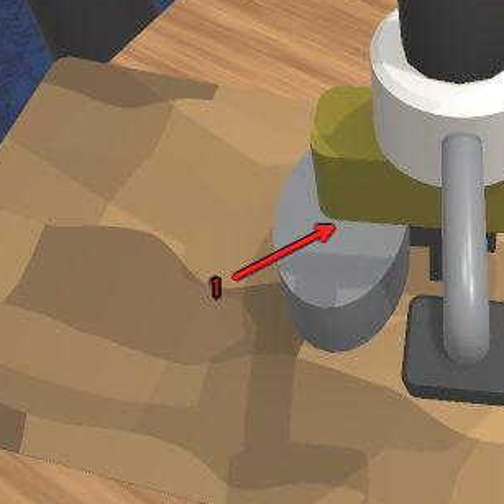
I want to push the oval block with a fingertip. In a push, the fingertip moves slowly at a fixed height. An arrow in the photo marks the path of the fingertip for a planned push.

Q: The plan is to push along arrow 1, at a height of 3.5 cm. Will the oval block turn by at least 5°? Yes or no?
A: No
